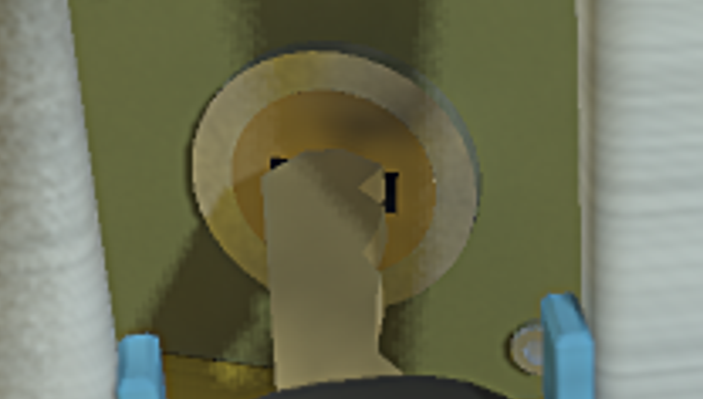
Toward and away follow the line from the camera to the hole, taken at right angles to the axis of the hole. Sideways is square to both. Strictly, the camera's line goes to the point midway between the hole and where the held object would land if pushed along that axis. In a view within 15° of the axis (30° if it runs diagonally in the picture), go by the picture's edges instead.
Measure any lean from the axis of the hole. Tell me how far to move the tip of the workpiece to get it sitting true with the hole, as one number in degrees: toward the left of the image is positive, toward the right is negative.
-15°
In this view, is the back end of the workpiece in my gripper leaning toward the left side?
No
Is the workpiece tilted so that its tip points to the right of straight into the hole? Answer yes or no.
no
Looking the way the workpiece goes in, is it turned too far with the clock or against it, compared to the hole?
Against it
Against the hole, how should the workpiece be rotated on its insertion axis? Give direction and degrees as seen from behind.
Clockwise 5°
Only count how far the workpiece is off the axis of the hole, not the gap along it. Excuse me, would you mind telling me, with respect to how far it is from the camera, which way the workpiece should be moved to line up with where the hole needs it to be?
Farther from the camera
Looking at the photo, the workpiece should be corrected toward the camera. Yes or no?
No
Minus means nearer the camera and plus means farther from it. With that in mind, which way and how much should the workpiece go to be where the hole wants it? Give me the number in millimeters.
+2.7 mm
